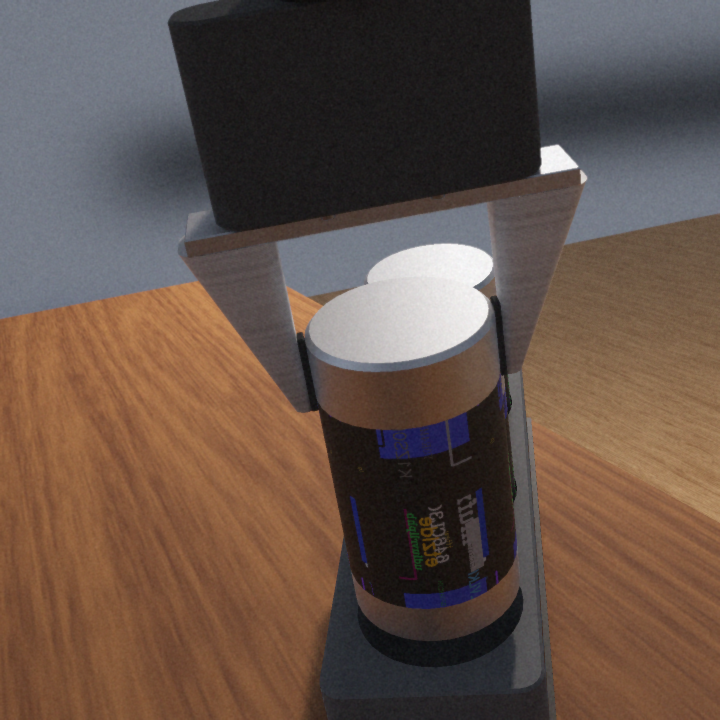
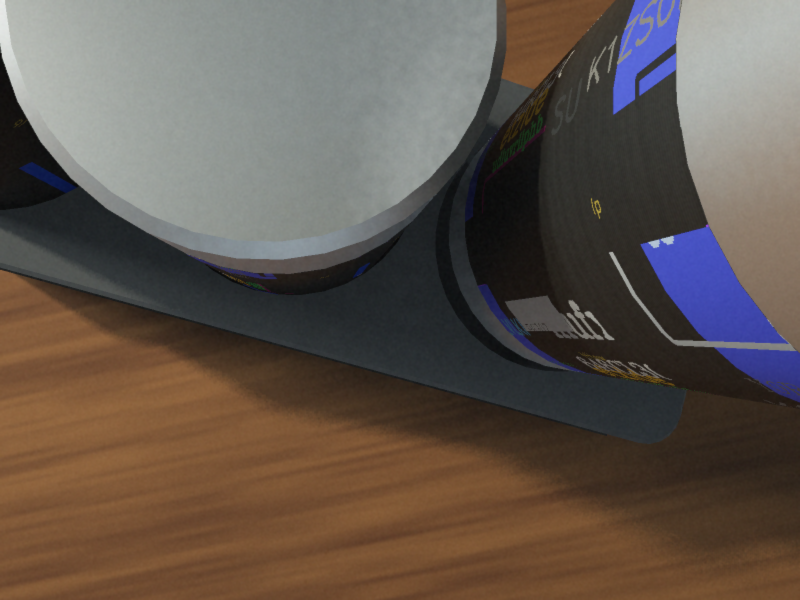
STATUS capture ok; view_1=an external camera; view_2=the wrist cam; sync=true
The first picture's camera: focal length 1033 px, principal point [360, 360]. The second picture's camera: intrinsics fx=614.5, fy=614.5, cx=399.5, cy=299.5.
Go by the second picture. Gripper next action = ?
It's lined up and straight, so push it straight in.
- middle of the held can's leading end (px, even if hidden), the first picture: [437, 583]
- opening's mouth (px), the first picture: [439, 604]
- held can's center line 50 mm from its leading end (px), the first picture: [422, 481]
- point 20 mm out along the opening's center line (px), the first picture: [433, 565]
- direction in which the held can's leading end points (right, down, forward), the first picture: [0.15, 0.86, 0.49]
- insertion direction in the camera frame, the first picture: [0.15, 0.86, 0.49]
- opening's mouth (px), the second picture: [557, 246]
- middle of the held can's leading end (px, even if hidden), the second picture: [574, 239]
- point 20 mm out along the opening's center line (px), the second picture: [591, 235]
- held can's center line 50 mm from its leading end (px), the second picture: [699, 195]
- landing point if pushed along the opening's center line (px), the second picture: [558, 244]
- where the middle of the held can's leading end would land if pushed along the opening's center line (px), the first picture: [440, 604]
